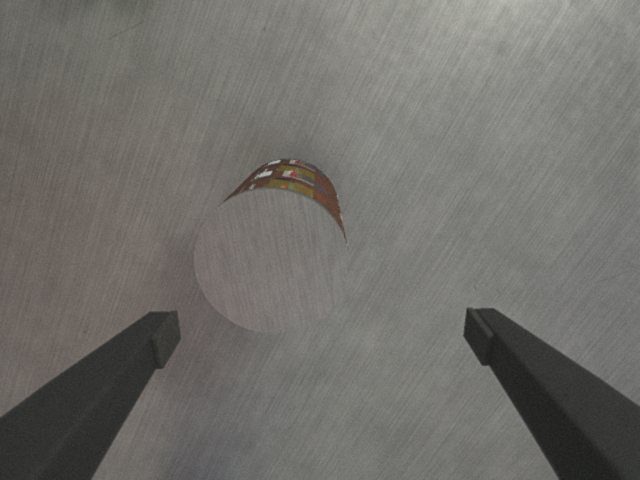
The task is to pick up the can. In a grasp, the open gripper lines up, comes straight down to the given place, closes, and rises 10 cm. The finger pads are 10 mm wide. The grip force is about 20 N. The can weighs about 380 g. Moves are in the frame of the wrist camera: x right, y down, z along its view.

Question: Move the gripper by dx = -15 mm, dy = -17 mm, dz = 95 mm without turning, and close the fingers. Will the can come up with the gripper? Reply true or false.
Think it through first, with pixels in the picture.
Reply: Open fingertips: [214, 254] and [371, 252]
Their height above the table: 84 mm
Way in: a finger hits the can at [199, 282].
Answer: false

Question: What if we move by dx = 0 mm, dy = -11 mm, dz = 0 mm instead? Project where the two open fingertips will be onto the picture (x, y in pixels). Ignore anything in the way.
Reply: [179, 286] and [464, 283]

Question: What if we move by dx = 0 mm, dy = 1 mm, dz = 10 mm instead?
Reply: [191, 320] and [452, 317]

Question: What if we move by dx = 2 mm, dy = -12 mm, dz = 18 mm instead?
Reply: [203, 277] and [450, 275]

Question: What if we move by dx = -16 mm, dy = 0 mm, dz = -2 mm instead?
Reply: [125, 325] and [413, 322]

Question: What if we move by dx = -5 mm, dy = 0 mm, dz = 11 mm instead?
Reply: [177, 316] and [436, 314]

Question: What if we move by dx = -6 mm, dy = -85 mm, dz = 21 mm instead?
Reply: [183, 69] and [423, 66]

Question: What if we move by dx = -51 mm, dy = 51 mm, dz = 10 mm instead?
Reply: [34, 475] and [296, 472]
